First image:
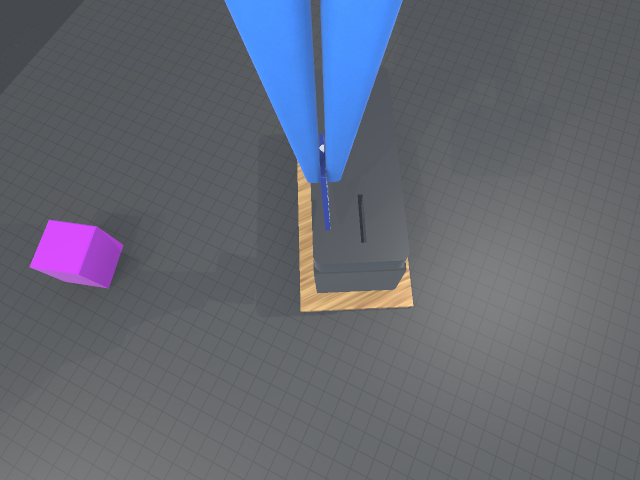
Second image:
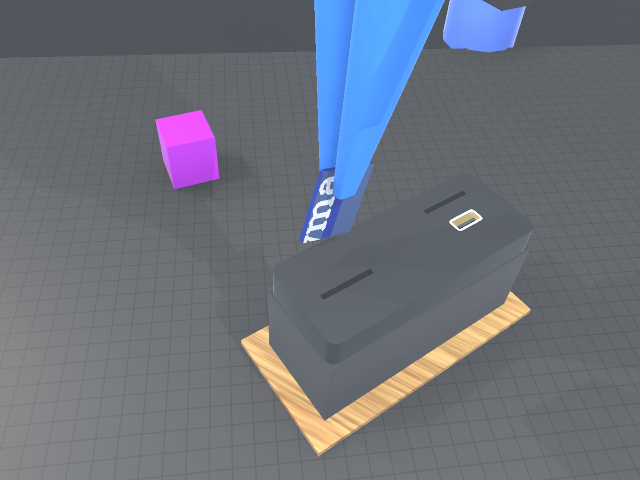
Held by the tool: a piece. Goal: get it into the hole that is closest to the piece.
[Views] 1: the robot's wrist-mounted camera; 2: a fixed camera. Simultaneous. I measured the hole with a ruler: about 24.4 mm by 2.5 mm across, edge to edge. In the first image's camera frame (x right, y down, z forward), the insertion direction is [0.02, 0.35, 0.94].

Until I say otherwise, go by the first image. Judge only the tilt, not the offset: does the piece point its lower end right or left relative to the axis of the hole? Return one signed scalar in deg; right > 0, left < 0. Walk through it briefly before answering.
Lower end at [326, 208]
30 mm back along its center line: [322, 158]
If it were straight, that would be at [325, 176]
The difference has a component of 5.0 px left
At about 2.64 px/mm, that's 5.0 / 2.64 = 1.9 mm
Its rear end leans asin(1.9 / 30) = 4° that way, so its lower end points right
Final answer: 4
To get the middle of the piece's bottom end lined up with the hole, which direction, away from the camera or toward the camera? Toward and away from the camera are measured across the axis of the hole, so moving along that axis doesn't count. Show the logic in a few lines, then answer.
The first image: lower end at [326, 208], hole at [362, 218]
The second image: lower end at [325, 236], hole at [347, 283]
Let g be the gap along the axis, d the offset away from the first image's camera, and s the offset to the right in the first image
s ≈ -16.1 mm
In the first image it looks 1.6 mm out along the axis: 0.39 g + 0.92 d + 0.1 s = 1.6
In the second image it looks 17.1 mm out along the axis: 0.62 g + 0.46 d - 0.64 s = 17.1
Solving: g = 12.2 mm, d = -1.7 mm
Final answer: away
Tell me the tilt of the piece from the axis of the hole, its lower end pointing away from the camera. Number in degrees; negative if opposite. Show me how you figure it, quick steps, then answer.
If it were straight, the piece would be seen about 24° from end-on
It's seen about 40° from end-on
Its rear end leans 40 - 24 = 16° away from the camera, so its lower end points toward the camera
Final answer: -16
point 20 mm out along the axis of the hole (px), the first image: [365, 199]
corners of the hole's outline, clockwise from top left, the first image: [357, 194], [362, 194], [366, 242], [361, 242]
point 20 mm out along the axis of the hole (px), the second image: [351, 250]
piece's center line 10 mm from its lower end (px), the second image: [331, 215]
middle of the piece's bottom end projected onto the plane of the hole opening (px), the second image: [323, 256]
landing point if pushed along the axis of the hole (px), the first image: [327, 219]
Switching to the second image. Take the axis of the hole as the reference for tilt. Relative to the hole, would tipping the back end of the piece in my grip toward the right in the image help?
No
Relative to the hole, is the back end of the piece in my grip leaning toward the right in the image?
Yes
